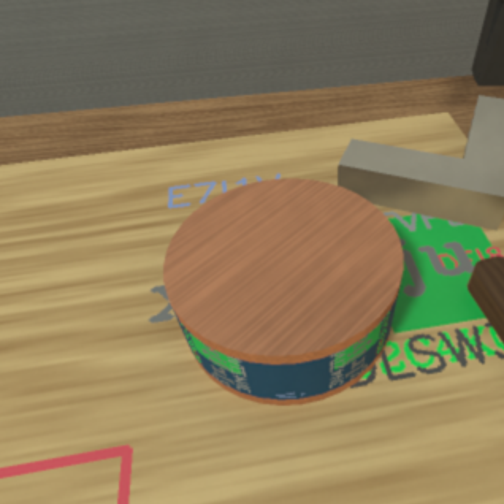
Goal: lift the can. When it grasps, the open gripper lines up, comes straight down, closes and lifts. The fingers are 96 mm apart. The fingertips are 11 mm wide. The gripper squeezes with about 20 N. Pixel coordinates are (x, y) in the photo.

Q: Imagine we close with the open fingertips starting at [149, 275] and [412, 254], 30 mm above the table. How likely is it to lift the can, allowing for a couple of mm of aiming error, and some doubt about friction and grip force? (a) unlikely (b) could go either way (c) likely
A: c
